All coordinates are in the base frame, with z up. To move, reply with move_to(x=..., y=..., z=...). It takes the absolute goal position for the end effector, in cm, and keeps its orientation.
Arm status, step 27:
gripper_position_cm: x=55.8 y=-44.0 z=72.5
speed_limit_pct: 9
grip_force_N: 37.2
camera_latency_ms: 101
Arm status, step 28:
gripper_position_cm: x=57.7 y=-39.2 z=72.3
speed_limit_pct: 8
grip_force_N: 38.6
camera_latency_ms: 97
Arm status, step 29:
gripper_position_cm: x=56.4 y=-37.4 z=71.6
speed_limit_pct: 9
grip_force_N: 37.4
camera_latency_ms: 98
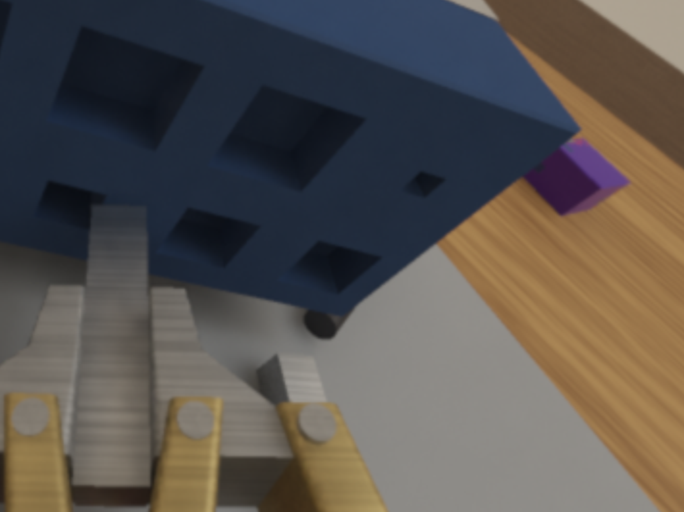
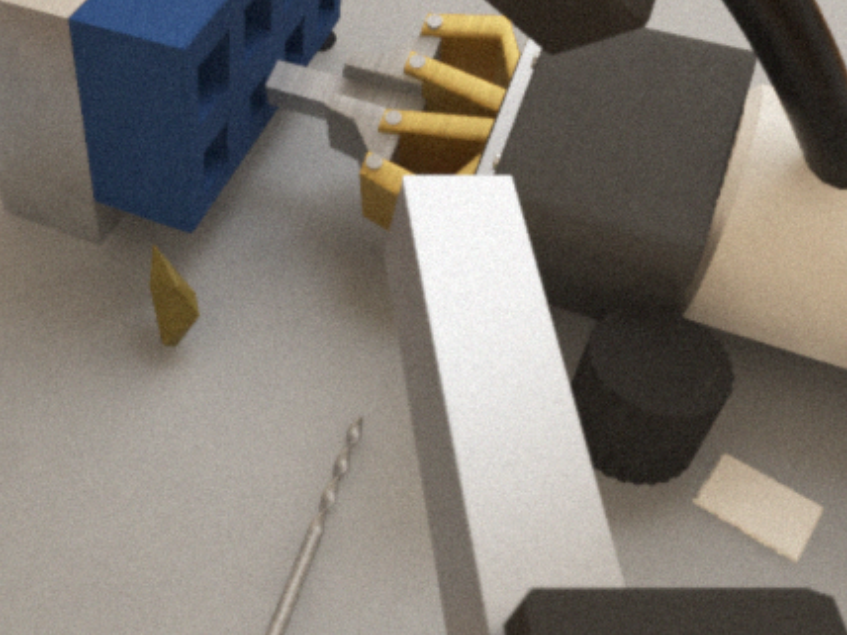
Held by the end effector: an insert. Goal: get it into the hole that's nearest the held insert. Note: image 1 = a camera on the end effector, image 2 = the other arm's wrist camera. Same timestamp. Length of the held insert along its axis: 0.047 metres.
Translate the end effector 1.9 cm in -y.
move_to(x=56.4, y=-39.3, z=71.6)

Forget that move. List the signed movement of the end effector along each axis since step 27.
x=0.6 y=6.6 z=-0.9
